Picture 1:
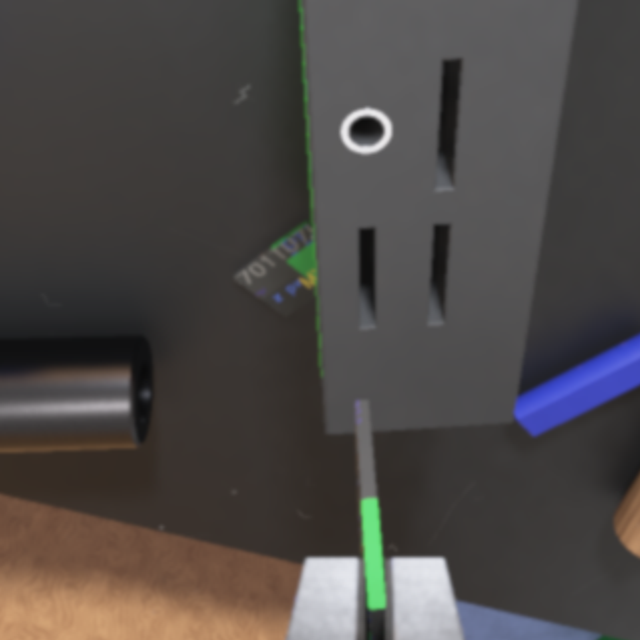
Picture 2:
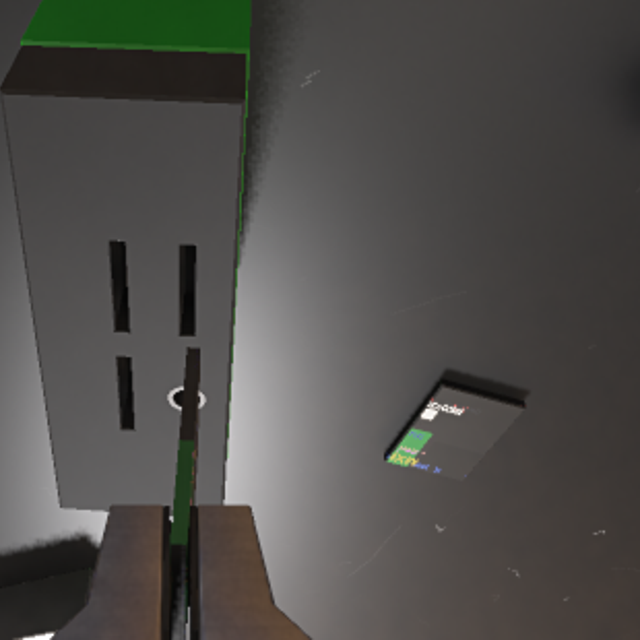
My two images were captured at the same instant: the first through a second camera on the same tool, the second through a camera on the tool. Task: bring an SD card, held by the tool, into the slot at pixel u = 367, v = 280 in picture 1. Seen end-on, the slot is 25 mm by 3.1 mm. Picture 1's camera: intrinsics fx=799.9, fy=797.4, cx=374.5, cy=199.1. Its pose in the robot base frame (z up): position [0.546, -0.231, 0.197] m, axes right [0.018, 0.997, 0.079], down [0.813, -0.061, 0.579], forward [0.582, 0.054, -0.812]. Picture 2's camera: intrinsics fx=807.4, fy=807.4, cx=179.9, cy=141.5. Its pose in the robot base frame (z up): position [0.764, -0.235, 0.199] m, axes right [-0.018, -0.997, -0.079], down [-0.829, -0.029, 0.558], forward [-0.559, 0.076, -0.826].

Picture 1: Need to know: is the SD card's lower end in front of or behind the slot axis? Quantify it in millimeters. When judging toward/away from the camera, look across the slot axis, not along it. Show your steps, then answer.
Picture 1: leading end at [362, 446], slot at [367, 280]
Picture 2: leading end at [192, 398], slot at [187, 292]
Let g be the gap along the axis, d the offset away from picture 1's camera, and s the offset to the right in picture 1
s ≈ -3.6 mm
In picture 1 it looks 26.8 mm out along the axis: 0.66 g + 0.75 d + 0.01 s = 26.8
In picture 2 it looks 16.8 mm out along the axis: 0.7 g - 0.7 d + 0.09 s = 16.8
Solving: g = 32.0 mm, d = 7.6 mm
Answer: 7.6 mm behind

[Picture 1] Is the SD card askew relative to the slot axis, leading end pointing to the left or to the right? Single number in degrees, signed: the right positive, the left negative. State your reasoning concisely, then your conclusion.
Leading end at [362, 446]
20 mm back along its center line: [370, 564]
If it were straight, that would be at [371, 562]
The difference has a component of 1.3 px to the left
At about 6.98 px/mm, that's 1.3 / 6.98 = 0.2 mm
Its back end leans asin(0.2 / 20) = 1° that way, so its leading end points to the right
Answer: 1

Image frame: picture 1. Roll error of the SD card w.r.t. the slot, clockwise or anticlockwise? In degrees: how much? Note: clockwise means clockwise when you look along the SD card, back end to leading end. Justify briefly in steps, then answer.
Across its leading end, its midline runs from [356, 446] to [368, 446]
Matched to the slot, that would run from [356, 446] to [368, 446]
So it's rolled about 0°
Answer: 0°

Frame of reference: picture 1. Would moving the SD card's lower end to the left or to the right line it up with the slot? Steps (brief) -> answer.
Leading end at [362, 446], slot at [367, 280]
Gap along the axis ≈ 32.0 mm
Pushed straight in, it lands at [351, 311]
Its miss has a component of 18.7 px to the left
Scale that way ≈ 5.18 px/mm
Offset = 18.7 / 5.18 = 3.6 mm
Answer: right

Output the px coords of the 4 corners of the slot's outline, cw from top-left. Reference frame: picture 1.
[358, 229], [375, 228], [375, 327], [360, 328]

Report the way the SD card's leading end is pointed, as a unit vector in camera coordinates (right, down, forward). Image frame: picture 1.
[-0.07, -0.60, 0.80]

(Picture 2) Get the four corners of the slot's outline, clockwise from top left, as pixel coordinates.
[179, 245], [195, 246], [194, 336], [179, 335]

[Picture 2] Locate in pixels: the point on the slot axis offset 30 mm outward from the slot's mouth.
[174, 417]

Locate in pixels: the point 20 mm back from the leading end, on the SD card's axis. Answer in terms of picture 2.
[184, 511]

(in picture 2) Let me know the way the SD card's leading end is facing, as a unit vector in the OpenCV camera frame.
[0.07, -0.53, 0.84]

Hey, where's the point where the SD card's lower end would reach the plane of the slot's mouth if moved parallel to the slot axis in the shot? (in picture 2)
[203, 264]

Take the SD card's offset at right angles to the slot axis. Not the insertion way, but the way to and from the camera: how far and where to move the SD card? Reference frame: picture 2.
8.0 mm farther from the camera

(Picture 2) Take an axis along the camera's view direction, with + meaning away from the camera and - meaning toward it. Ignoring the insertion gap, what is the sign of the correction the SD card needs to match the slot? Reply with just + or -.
+

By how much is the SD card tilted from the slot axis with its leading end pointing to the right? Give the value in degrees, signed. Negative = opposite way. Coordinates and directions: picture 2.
0
